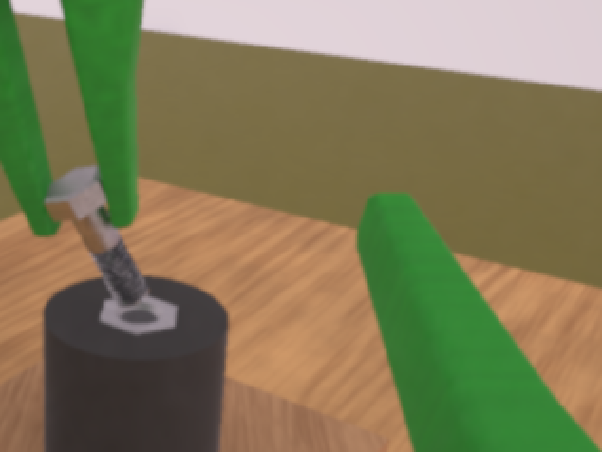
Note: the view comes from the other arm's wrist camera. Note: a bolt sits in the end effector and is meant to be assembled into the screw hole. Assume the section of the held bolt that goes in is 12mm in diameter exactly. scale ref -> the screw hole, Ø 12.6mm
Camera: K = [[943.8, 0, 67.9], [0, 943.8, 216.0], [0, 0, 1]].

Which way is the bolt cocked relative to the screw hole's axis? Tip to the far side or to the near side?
far side
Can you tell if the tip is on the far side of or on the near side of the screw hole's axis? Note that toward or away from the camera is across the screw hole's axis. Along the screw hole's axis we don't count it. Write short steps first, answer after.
Tip at (133, 297), screw hole at (138, 312)
Gap along the axis ≈ 8.8 mm
Pushed straight in, it lands at (132, 320)
Its miss has a component of 8.2 px to the near side
Scale that way ≈ 1.37 px/mm
Offset = 8.2 / 1.37 = 6.0 mm
Answer: near side
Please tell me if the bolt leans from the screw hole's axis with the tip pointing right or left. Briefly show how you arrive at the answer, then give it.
Tip at (133, 297)
30 mm back along its center line: (93, 223)
If it were straight, that would be at (136, 212)
The difference has a component of 41.8 px left
At about 3.15 px/mm, that's 41.8 / 3.15 = 13.3 mm
Its back end leans asin(13.3 / 30) = 26° that way, so its tip points right
Answer: right
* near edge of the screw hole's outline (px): (138, 321)
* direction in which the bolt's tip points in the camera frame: [0.45, 0.81, 0.38]
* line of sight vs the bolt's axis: 62 degrees
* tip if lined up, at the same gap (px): (139, 289)
